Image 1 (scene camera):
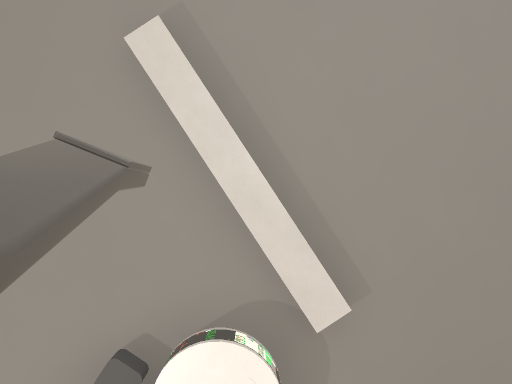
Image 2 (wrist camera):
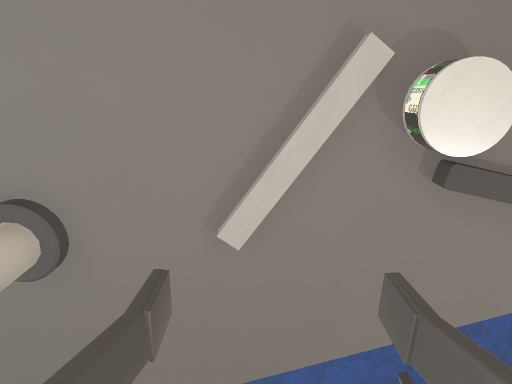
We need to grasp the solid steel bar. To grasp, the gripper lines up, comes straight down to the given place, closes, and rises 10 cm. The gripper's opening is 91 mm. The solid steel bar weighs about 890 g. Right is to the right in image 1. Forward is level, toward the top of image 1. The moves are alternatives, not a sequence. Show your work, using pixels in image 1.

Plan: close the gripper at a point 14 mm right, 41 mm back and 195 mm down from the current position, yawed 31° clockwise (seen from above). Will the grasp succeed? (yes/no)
Open fingertips: (186, 214) and (290, 134)
Their height above the table: 6 mm
Way in: clear.
The fingers overlap it by 11 mm from their tips.
Width at the pads: 29 mm
Once gripped, the pads press on it head-on.
Weight: about 890 g
Center of mass: (237, 174), 0 mm horizontally from the middle of where it's gripped
The pads can hold that.
Answer: yes

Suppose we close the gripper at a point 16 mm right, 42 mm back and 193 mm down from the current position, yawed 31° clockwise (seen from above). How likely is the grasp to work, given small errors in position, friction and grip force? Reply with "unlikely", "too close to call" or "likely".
Open fingertips: (188, 215) and (292, 136)
Their height above the table: 8 mm
Way in: clear.
The fingers overlap it by 9 mm from their tips.
Width at the pads: 29 mm
Once gripped, the pads press on it head-on.
Weight: about 890 g
Center of mass: (237, 174), 2 mm horizontally from the middle of where it's gripped
The pads can hold that.
Answer: likely
